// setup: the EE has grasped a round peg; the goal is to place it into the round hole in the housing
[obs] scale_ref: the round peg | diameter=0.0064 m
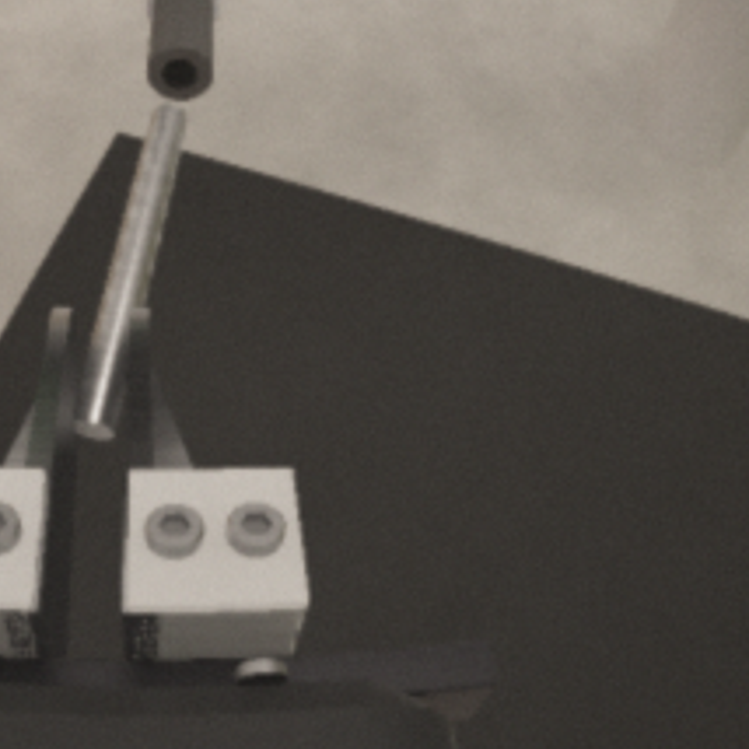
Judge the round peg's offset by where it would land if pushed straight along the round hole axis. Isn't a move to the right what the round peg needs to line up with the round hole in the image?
Yes
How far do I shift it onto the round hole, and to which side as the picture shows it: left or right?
1 mm to the right
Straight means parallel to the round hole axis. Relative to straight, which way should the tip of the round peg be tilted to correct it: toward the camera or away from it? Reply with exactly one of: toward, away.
away
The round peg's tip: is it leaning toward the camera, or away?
toward
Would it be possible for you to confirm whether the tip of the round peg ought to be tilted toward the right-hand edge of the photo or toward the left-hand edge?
It ought to be tilted toward the left-hand edge.
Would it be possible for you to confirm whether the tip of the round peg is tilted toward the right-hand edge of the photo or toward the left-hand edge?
It is tilted toward the right-hand edge.
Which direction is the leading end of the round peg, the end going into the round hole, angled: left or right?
right
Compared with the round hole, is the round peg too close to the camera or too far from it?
Too far
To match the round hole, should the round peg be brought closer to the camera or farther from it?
Closer
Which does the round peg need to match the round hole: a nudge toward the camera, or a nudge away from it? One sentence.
It needs a nudge toward the camera.
